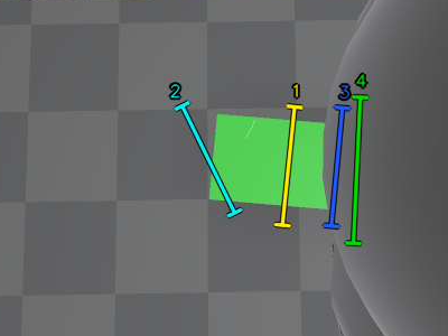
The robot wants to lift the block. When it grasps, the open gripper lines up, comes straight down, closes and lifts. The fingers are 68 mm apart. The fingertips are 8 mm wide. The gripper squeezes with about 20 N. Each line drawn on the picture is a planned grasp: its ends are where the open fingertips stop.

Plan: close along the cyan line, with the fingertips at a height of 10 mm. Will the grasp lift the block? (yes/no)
no
